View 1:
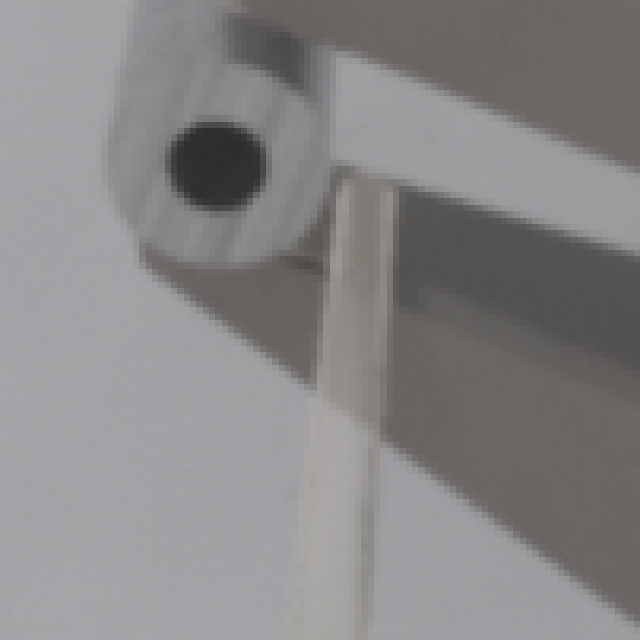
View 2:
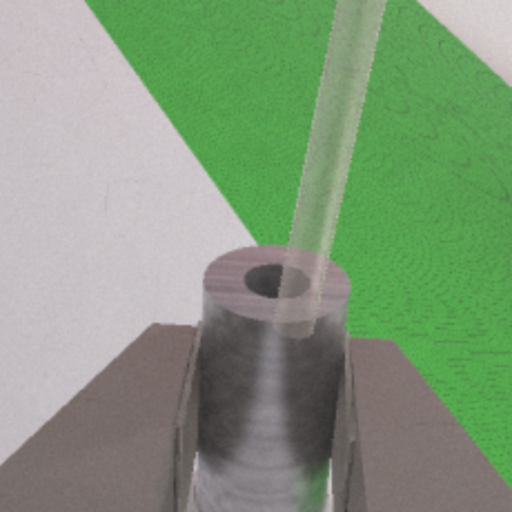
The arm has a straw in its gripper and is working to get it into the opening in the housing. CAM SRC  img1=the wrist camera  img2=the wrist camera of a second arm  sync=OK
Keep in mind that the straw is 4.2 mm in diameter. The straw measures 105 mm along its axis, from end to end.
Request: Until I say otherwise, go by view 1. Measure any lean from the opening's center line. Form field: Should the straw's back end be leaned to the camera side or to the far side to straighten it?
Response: The back end should be leaned 7° to the far side.
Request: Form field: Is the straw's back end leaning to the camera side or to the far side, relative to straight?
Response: The back end leans 7° to the camera side.
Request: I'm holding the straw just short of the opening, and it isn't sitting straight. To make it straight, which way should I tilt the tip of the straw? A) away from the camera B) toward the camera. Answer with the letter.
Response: B
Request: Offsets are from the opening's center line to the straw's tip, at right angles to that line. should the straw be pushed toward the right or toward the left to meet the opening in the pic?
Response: toward the left
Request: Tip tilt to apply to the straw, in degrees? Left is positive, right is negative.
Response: +2°
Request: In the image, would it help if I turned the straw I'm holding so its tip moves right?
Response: No
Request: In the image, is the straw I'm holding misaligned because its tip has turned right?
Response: Yes
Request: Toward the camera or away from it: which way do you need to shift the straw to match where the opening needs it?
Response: Toward
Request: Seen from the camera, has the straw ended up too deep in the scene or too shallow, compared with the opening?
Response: Too deep
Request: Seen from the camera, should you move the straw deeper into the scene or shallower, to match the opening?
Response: Shallower
